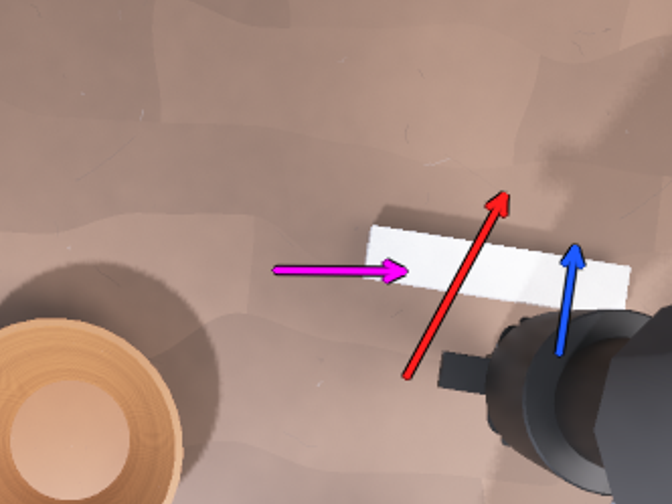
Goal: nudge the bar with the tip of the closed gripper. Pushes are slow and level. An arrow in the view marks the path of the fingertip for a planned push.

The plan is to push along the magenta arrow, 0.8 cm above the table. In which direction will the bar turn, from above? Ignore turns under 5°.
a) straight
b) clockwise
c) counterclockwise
a

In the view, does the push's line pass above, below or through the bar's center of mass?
Through it

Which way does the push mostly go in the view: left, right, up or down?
right

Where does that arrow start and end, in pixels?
From (276, 270) to (402, 271)
